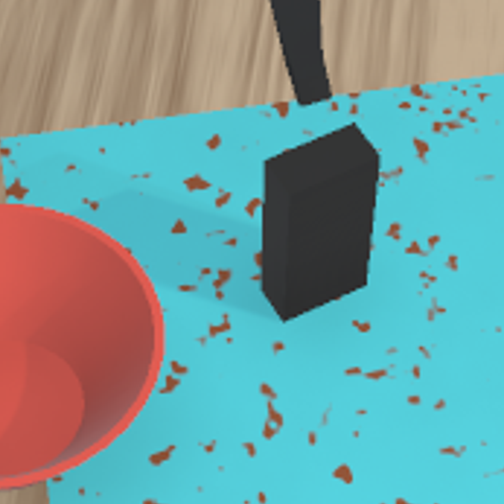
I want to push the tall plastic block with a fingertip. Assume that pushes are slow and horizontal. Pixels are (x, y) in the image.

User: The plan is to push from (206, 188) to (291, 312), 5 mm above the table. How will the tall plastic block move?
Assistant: It slides, and turns counterclockwise by about 60° (seen from above).
